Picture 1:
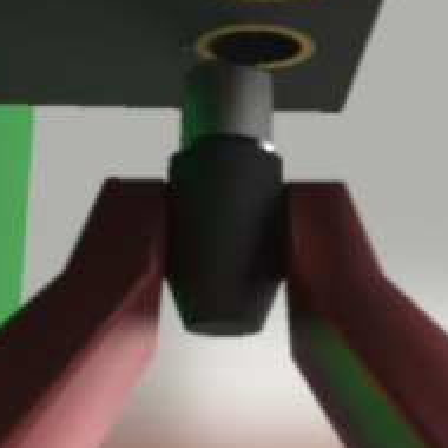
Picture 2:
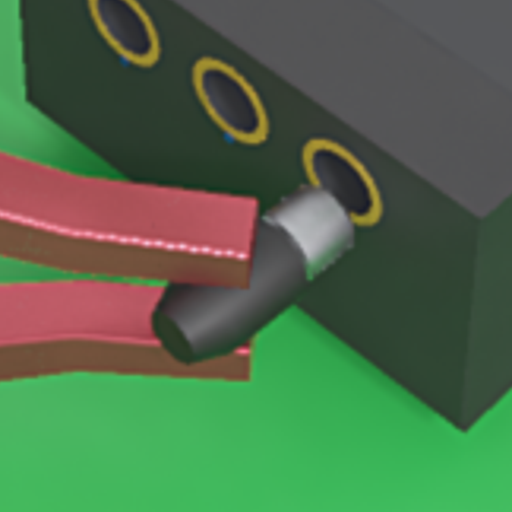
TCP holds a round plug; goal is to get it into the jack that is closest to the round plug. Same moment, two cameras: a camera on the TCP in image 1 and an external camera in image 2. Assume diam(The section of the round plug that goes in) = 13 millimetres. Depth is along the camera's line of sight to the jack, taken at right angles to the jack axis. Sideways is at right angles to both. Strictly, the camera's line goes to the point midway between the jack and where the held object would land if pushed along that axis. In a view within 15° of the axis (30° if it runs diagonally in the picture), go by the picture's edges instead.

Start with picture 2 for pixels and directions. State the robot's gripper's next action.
Tilt the round plug's tail end 2 degrees down in the image, pivoting on its leading end. Shift the round plug 2.6 mm up in the image and 3.0 mm toward the camera. Then slide it straight in.
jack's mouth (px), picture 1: (254, 47)
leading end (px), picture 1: (227, 69)
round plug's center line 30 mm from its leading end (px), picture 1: (224, 274)
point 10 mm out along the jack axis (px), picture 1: (254, 113)
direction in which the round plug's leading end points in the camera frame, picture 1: [0.01, -0.94, 0.35]
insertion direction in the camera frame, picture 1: [0.01, -0.95, 0.31]
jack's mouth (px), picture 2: (342, 182)
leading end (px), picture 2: (333, 210)
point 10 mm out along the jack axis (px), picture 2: (301, 216)
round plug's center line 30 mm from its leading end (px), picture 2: (204, 311)
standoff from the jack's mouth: 3.0 mm
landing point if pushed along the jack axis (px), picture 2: (345, 199)
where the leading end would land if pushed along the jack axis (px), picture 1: (227, 49)
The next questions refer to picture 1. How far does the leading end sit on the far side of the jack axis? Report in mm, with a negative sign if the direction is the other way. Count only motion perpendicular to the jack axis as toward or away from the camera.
0.8
